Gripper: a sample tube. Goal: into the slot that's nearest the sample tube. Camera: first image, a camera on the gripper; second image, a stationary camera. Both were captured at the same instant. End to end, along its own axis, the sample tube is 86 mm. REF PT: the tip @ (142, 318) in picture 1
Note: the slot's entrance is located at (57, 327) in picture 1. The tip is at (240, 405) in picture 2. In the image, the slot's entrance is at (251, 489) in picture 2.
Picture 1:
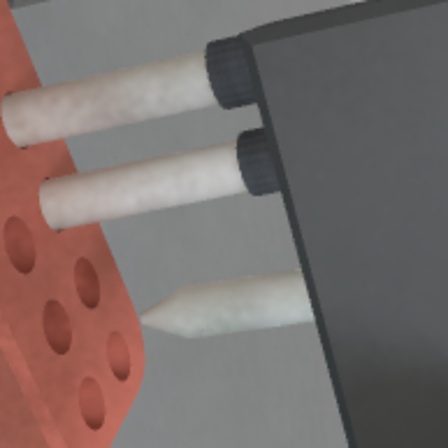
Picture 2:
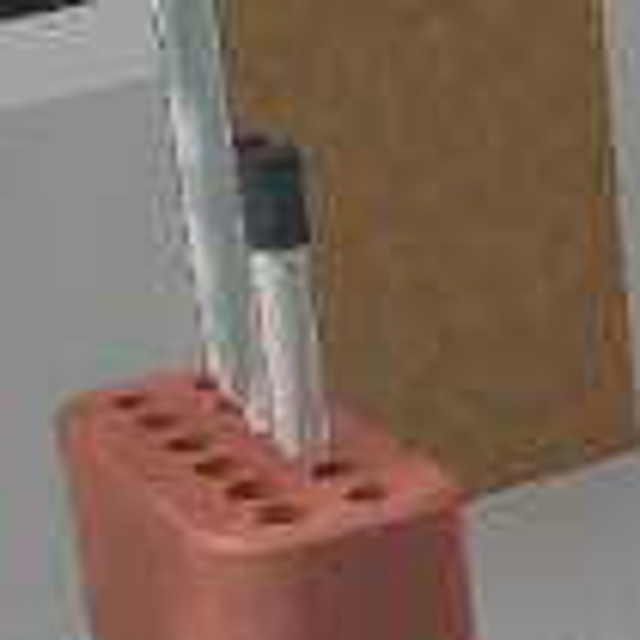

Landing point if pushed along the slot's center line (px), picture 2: (252, 491)

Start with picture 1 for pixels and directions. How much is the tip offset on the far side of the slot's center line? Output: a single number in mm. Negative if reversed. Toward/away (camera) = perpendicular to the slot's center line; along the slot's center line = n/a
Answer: 0
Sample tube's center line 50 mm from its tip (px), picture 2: (195, 80)
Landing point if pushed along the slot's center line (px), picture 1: (60, 334)
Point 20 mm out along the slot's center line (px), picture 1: (177, 304)

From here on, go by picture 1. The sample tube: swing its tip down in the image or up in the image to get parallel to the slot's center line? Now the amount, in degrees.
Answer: Down, 2 deg

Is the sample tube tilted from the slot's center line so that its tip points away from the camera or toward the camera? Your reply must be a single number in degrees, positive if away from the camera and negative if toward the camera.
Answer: 0
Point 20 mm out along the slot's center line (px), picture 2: (234, 365)
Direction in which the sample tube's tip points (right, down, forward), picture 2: [0.11, 0.90, 0.42]
